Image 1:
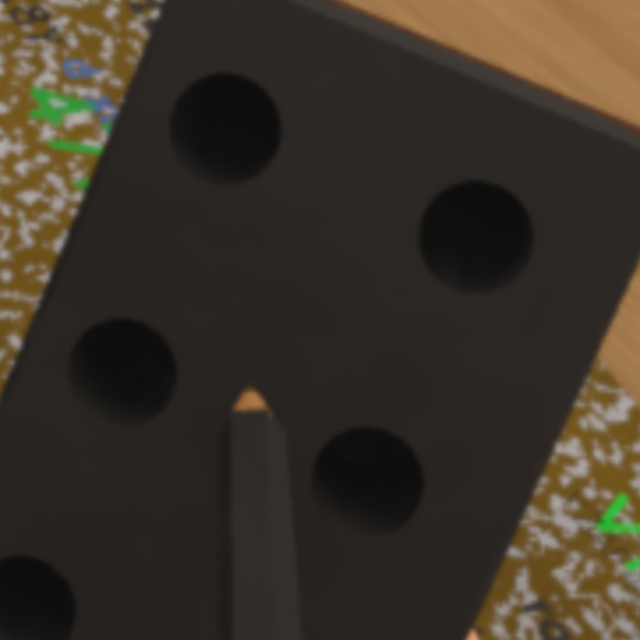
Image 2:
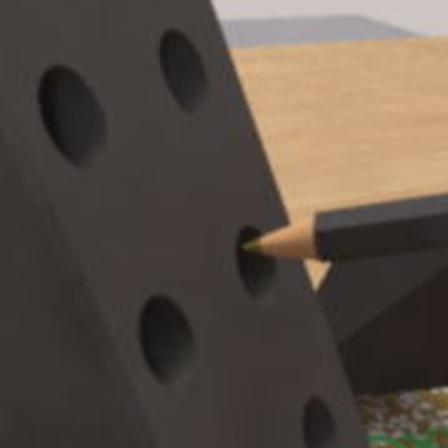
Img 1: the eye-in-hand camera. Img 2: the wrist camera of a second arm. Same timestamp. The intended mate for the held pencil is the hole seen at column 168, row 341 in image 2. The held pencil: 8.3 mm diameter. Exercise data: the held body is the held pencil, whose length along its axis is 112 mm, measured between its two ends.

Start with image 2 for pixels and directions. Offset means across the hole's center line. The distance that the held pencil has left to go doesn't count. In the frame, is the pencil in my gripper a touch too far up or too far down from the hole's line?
up
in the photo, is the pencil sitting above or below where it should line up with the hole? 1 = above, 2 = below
1
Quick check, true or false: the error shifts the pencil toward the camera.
False
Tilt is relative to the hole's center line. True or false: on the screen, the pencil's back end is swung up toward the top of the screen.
False
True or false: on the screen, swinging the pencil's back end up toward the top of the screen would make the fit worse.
False
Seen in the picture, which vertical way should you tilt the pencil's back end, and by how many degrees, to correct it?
Up, 8.7°
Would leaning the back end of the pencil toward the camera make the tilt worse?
No
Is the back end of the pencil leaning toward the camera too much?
No
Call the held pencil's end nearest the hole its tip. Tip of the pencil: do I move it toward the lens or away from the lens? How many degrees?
Away from the lens, 13.5°
